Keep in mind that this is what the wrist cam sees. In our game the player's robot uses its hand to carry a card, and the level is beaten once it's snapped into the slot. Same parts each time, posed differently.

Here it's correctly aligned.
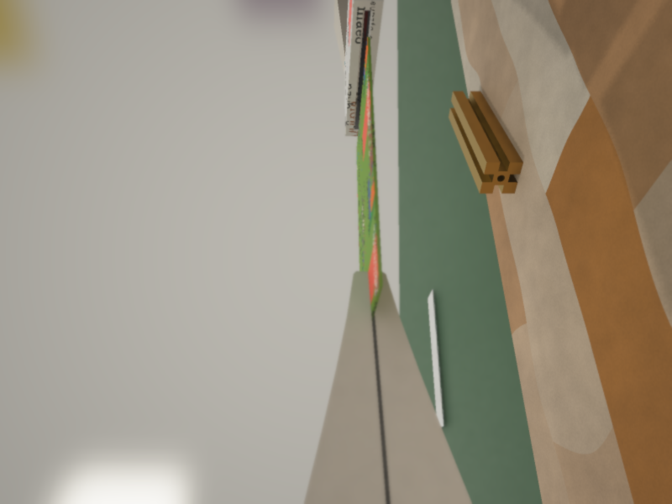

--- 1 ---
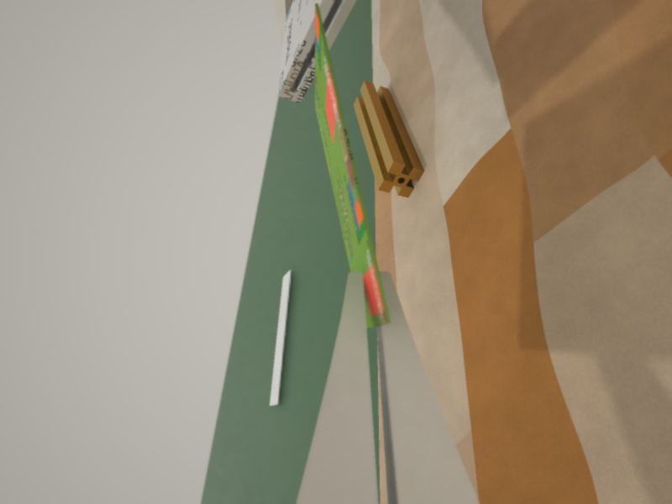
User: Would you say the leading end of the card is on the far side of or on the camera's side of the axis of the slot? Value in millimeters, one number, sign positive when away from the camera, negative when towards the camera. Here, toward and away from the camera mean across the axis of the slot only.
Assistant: -2.7
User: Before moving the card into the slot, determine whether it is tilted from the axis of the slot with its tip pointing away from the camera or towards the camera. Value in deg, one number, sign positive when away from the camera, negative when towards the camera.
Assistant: -13
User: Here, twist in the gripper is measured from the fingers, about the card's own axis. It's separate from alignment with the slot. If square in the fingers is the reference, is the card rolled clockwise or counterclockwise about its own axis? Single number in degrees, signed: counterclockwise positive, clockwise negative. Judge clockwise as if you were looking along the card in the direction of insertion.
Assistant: -1
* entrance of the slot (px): [319, 40]
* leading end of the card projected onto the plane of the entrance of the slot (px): [317, 33]

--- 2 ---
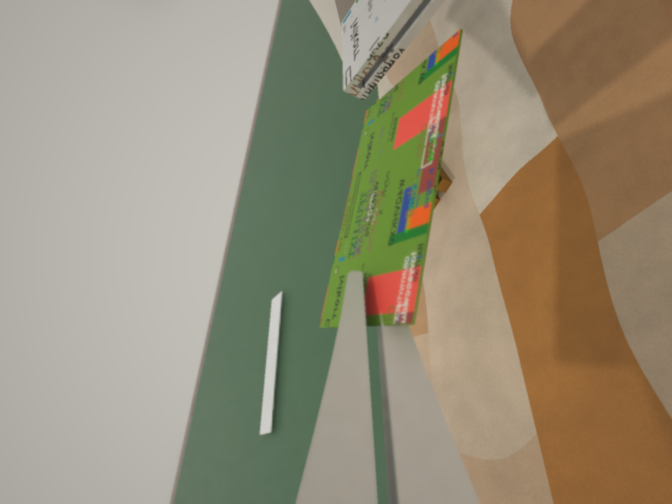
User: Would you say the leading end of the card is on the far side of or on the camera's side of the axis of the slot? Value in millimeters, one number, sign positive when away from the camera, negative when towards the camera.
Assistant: 5.5
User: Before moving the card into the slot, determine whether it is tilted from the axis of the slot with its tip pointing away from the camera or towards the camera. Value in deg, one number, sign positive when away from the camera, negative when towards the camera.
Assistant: -10
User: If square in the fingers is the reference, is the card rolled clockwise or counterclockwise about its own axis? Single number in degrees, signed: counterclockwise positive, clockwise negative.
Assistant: -25
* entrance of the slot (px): [402, 33]
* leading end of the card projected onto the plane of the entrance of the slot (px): [403, 47]

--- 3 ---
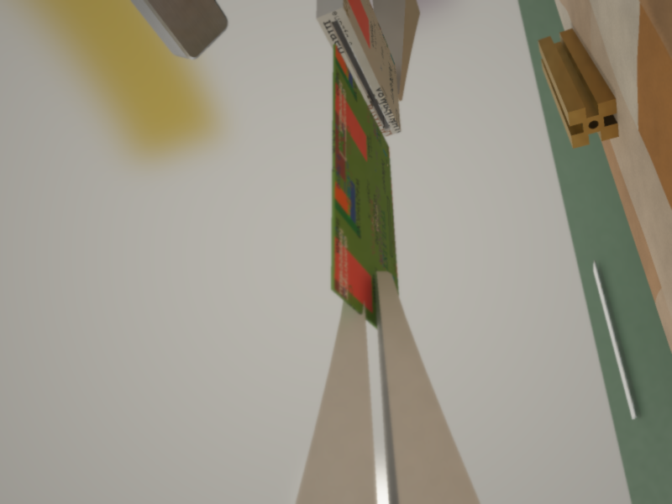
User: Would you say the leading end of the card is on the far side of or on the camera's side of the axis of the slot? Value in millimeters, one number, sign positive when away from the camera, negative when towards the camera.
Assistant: -0.4
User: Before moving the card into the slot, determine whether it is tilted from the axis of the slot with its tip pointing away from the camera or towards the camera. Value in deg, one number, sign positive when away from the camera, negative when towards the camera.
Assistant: 0
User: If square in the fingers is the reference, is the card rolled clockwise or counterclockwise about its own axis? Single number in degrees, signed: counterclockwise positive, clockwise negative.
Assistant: 26
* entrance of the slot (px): [364, 82]
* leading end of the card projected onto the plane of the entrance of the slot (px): [363, 81]

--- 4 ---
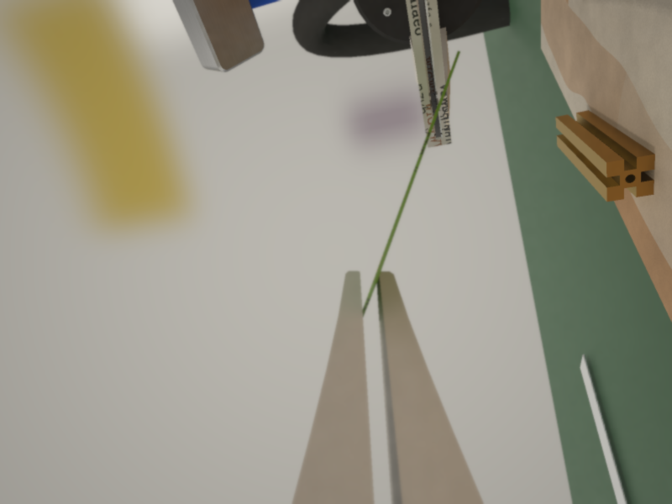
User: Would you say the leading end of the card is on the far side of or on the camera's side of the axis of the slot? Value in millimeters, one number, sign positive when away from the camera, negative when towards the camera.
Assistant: 10.2
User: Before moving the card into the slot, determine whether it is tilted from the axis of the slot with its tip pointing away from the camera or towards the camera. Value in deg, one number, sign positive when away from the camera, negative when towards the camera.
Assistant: -6
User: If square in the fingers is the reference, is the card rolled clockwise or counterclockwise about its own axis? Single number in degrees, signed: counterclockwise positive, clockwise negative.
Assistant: -3
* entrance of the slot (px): [430, 75]
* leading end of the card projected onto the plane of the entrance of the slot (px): [434, 100]

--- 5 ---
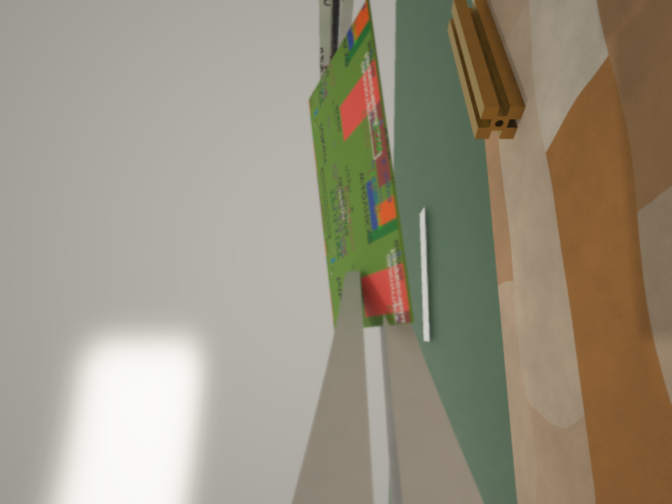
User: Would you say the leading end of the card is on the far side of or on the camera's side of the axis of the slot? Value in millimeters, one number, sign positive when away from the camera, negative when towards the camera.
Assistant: 4.0
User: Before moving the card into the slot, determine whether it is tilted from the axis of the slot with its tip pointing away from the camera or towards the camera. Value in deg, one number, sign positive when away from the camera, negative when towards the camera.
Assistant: -4
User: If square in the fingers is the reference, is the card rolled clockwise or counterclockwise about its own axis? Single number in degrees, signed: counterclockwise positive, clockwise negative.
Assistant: -19
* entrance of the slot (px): [334, 42]
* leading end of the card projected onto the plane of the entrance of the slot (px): [333, 51]

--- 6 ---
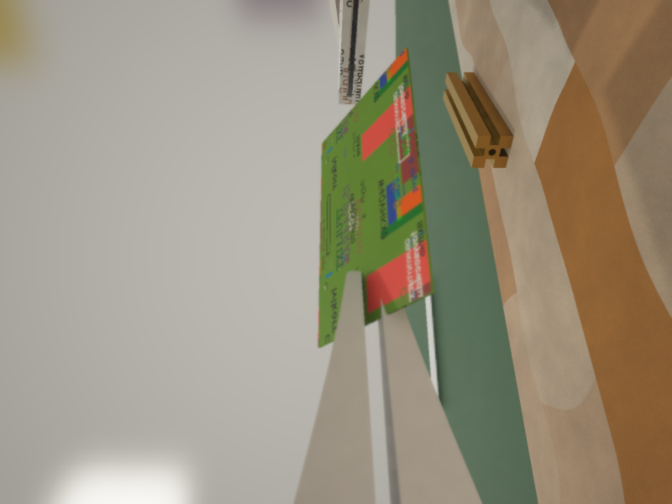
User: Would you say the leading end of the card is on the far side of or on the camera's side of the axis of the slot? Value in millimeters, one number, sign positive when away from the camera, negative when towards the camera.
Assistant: 2.1
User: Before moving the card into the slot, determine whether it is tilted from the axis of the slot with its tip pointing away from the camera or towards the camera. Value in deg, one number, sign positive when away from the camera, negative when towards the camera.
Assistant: 0
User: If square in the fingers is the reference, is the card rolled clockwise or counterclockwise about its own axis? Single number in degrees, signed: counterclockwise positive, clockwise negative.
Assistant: -30
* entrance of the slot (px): [353, 44]
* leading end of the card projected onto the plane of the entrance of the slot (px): [358, 48]
